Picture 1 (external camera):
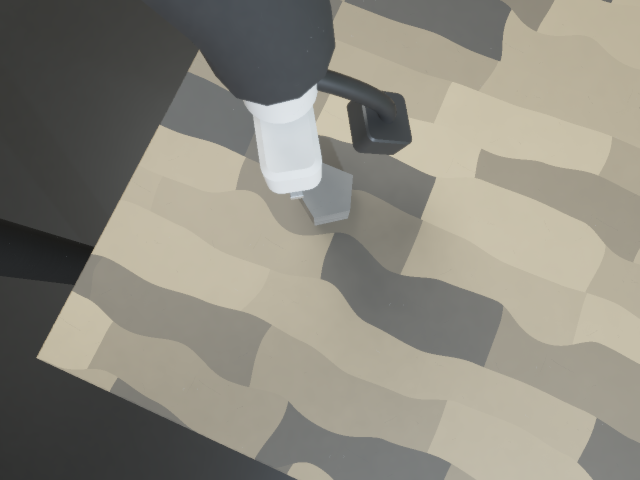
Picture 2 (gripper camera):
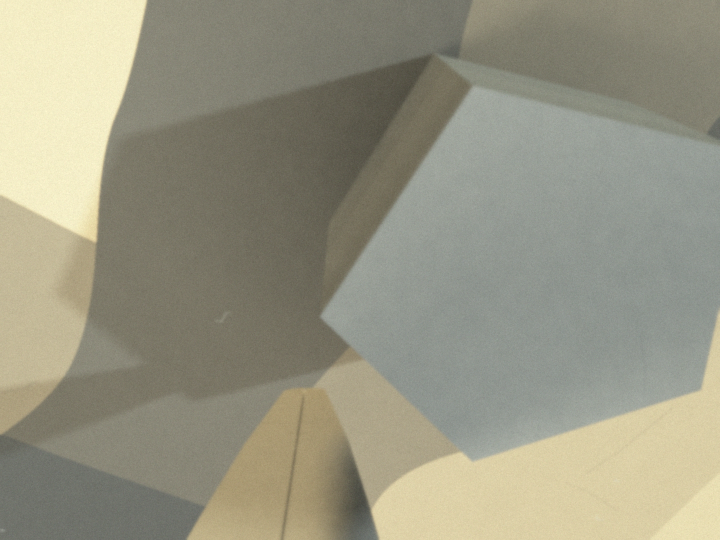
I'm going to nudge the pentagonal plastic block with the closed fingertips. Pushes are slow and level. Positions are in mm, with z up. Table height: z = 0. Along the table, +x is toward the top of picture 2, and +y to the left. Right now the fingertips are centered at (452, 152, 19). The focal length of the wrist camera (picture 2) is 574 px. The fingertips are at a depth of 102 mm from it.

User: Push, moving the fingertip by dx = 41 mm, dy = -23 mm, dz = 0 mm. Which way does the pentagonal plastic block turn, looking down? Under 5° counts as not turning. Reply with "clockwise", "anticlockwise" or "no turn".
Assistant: clockwise

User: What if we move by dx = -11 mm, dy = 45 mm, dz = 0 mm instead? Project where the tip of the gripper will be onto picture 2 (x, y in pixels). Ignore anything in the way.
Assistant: (65, 449)

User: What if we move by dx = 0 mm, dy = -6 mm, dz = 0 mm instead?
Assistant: (343, 399)

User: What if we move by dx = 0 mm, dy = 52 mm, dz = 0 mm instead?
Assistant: (10, 401)

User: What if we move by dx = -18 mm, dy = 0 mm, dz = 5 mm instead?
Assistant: (308, 496)
